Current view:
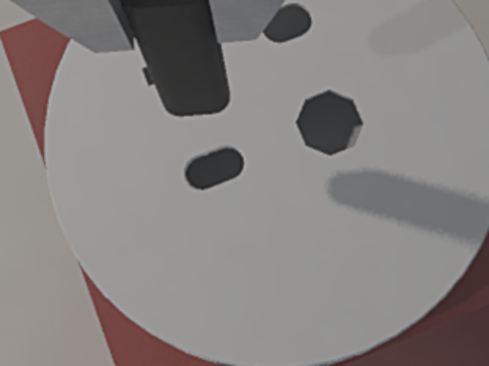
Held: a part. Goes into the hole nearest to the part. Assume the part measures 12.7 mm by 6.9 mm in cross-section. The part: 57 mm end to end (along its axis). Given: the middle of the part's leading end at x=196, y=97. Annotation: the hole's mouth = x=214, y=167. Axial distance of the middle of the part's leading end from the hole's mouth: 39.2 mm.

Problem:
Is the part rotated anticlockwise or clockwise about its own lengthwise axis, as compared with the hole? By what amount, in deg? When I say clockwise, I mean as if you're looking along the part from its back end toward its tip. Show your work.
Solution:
Across its tip, its midline runs from x=162, y=100 to x=230, y=94
Matched to the hole, that would run from x=164, y=109 to x=227, y=85
So it's rolled about 17° clockwise
Answer: clockwise, 17 degrees

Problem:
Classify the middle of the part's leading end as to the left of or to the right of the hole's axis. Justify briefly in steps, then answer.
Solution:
Tip at x=196, y=97, hole at x=214, y=167
Gap along the axis ≈ 39.2 mm
Pushed straight in, it lands at x=208, y=145
Its miss has a component of 6.6 px to the left
Scale that way ≈ 4.61 px/mm
Offset = 6.6 / 4.61 = 1.4 mm
Answer: left

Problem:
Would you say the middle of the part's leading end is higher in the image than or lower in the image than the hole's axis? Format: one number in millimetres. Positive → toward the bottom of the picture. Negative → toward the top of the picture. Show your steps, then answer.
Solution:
Tip at x=196, y=97, hole at x=214, y=167
Gap along the axis ≈ 39.2 mm
Pushed straight in, it lands at x=208, y=145
Its miss has a component of 22.6 px toward the top of the picture
Scale that way ≈ 4.52 px/mm
Offset = 22.6 / 4.52 = 5.0 mm
Answer: -5.0

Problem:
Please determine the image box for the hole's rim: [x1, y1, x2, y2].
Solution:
[185, 146, 244, 189]

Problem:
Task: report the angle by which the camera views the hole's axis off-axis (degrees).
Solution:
12 degrees

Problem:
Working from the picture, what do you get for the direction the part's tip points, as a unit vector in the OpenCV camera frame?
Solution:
[0.02, 0.30, 0.95]

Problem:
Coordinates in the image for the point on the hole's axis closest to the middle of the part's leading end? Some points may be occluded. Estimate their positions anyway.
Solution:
x=203, y=123
